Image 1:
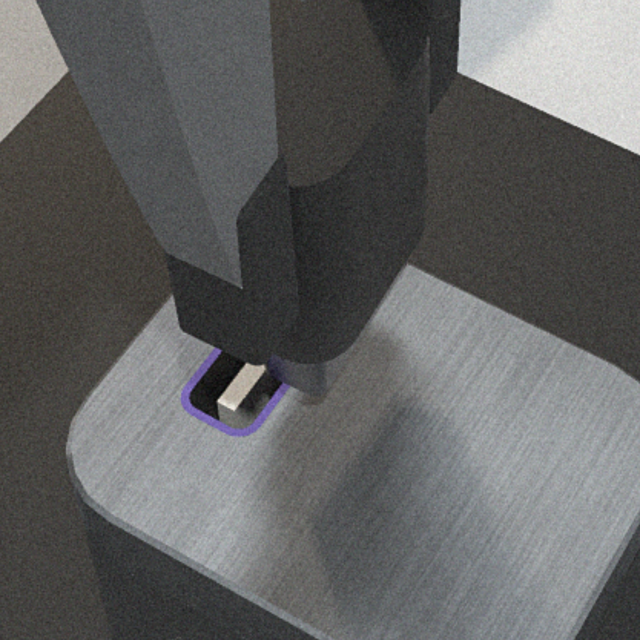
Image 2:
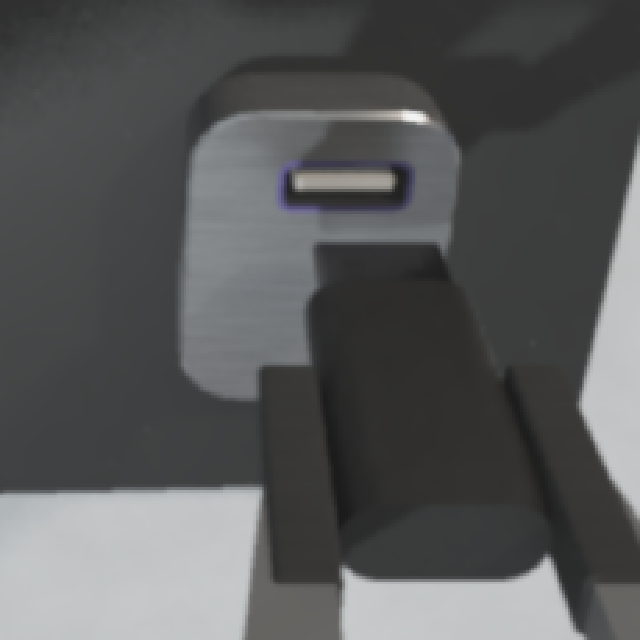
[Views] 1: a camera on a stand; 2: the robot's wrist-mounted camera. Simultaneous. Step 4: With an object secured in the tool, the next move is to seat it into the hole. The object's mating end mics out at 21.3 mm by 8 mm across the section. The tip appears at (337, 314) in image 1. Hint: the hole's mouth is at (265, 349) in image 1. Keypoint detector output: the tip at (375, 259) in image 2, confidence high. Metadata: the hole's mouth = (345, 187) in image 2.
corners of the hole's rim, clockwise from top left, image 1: (285, 269), (345, 299), (244, 434), (182, 401)
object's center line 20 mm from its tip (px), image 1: (332, 218)
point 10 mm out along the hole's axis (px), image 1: (261, 302)
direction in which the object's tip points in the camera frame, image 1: [-0.04, 0.54, 0.84]
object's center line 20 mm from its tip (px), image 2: (401, 365)
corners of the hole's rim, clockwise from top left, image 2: (284, 166), (410, 166), (405, 207), (281, 207)
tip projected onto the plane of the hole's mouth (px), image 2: (363, 223)
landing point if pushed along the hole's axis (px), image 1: (338, 354)

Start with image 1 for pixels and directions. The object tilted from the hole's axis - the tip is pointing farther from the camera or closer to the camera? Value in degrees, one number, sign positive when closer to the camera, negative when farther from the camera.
-3.3

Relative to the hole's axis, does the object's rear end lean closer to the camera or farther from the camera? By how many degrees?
3.3° closer

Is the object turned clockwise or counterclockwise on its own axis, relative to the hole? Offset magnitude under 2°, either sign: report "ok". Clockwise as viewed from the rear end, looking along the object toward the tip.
counterclockwise

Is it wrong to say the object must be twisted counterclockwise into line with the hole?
Yes

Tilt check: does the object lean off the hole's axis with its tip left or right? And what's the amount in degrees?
0.7° right

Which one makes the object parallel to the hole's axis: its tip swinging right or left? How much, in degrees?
0.7° left

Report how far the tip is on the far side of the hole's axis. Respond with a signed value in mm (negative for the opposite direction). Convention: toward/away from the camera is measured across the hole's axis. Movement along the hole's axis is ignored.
-1.3

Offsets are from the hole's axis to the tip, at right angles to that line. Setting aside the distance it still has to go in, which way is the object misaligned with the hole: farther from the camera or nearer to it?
Nearer

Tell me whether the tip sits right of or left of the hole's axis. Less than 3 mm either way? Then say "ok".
right

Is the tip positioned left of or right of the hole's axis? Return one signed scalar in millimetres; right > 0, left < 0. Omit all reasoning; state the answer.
8.5

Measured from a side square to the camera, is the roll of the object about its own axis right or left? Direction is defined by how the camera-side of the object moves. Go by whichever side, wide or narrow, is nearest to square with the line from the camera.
left

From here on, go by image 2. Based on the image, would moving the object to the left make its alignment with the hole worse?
No
